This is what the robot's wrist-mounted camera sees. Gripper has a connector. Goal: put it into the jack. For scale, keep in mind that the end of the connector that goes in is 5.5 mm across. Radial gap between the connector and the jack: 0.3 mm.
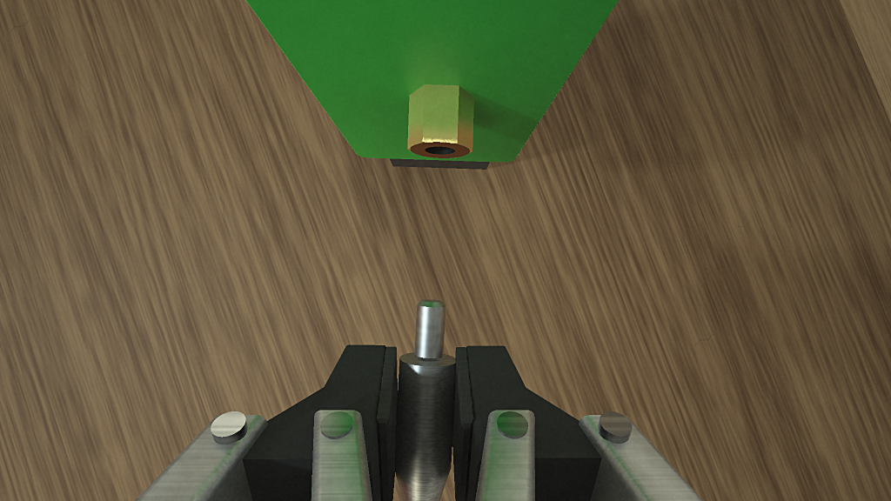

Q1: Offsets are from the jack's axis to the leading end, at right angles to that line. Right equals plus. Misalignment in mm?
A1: -0.6 mm

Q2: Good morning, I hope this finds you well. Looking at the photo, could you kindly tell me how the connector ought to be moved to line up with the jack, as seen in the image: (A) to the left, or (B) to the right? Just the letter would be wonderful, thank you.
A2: B

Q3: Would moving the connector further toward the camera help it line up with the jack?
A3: No

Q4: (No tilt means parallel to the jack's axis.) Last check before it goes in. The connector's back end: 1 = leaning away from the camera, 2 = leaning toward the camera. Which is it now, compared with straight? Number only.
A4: 1

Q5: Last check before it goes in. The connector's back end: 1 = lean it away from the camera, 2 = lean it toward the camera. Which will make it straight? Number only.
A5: 2
